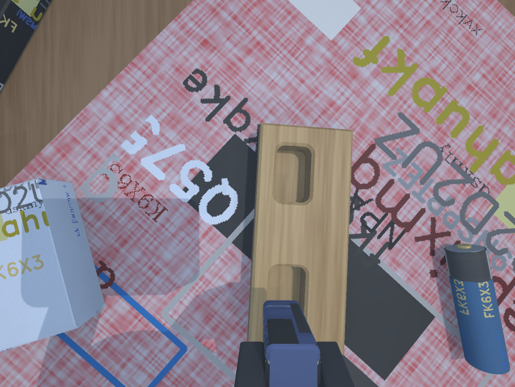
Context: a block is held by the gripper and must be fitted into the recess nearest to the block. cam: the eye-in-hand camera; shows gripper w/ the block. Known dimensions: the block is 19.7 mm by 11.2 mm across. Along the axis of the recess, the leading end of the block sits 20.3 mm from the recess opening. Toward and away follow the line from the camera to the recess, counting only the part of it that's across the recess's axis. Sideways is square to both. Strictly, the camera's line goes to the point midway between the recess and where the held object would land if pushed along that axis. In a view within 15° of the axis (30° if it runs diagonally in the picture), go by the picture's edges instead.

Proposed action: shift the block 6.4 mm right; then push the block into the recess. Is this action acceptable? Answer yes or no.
No. Swing the block's tail end 3 deg right and 3 deg away from the camera, pivoting on its leading end. Twist it 3 deg clockwise, as seen from its tail end. Then make that move, and slide it straight in.
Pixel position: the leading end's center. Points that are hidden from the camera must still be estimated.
[281, 332]
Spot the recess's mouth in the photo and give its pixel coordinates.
[287, 296]
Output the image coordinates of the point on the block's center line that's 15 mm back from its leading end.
[287, 365]
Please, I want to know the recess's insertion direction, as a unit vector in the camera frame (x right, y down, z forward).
[-0.06, 0.04, 1.00]
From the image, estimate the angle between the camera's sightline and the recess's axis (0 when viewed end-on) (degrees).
24
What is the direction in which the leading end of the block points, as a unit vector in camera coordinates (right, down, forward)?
[0.00, 0.07, 1.00]
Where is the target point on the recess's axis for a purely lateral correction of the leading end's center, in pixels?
[300, 323]
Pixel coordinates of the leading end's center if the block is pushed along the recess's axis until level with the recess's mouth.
[272, 303]
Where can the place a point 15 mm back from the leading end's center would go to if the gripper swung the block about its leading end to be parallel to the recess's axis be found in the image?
[291, 367]
